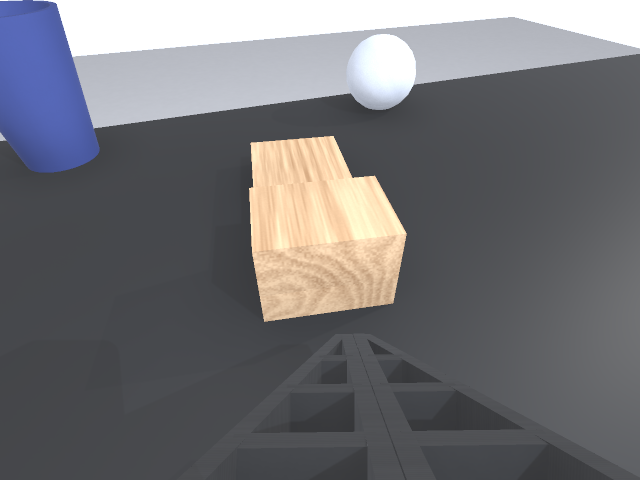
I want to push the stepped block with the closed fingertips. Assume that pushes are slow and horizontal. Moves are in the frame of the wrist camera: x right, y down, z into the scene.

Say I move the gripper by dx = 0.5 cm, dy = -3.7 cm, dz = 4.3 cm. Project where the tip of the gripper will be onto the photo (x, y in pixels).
(355, 236)

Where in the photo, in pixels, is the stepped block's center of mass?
(310, 213)

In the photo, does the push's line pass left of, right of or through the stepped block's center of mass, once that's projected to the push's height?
Right of it

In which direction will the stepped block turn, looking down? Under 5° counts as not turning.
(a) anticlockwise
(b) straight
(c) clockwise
a
